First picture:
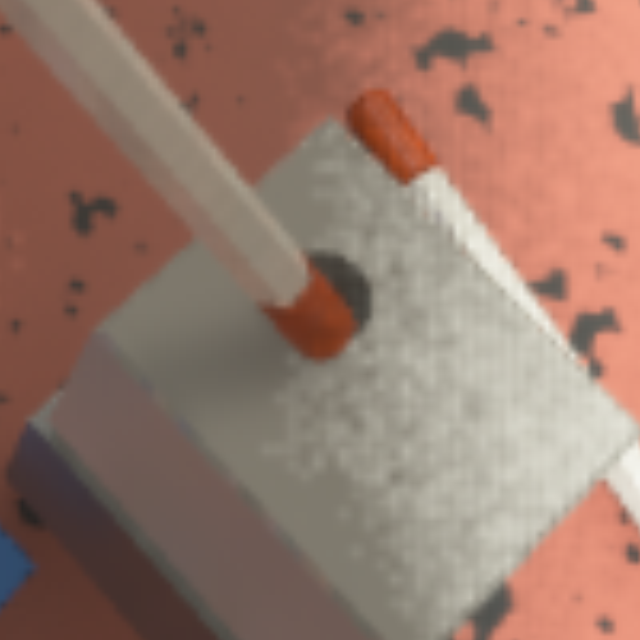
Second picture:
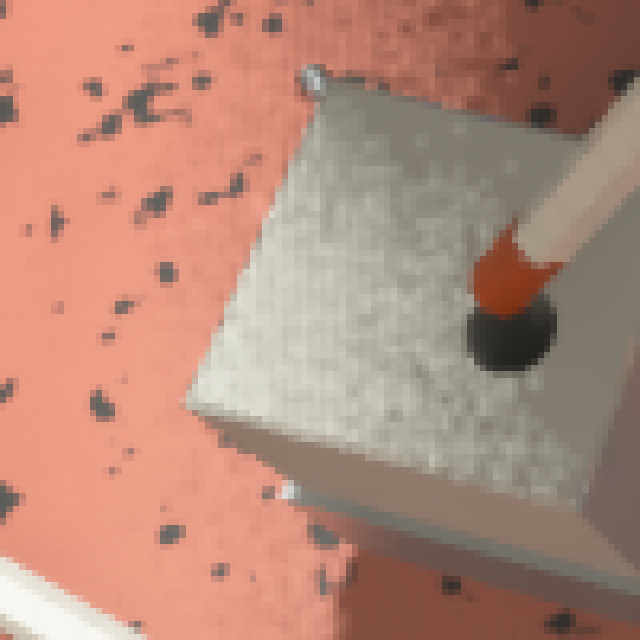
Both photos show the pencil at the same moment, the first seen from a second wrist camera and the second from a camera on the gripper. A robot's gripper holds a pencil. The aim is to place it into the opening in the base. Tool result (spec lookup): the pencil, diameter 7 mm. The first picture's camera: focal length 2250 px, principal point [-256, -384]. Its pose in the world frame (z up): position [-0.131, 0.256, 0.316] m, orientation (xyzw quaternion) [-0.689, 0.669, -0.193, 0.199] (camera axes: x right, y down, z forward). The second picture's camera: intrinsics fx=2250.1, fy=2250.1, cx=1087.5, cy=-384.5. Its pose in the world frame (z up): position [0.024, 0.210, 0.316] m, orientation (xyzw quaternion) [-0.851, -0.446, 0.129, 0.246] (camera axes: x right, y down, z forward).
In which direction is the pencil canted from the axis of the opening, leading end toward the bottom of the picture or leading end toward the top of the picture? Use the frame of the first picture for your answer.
down
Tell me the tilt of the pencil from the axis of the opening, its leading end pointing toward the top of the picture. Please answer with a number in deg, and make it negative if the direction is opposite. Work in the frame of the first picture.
-11
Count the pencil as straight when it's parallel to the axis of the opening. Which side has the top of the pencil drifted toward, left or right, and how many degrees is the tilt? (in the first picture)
Left, 30°
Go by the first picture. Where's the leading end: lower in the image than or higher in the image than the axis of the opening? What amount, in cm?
0.4 cm lower
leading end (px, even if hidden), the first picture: [324, 331]
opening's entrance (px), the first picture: [327, 295]
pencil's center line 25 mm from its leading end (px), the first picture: [236, 227]
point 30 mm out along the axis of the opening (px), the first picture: [396, 208]
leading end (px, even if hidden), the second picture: [498, 286]
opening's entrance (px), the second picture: [511, 329]
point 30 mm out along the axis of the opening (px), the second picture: [442, 245]
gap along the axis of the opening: 0.2 cm
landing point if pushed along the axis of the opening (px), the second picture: [501, 290]
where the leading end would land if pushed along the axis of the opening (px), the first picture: [321, 335]
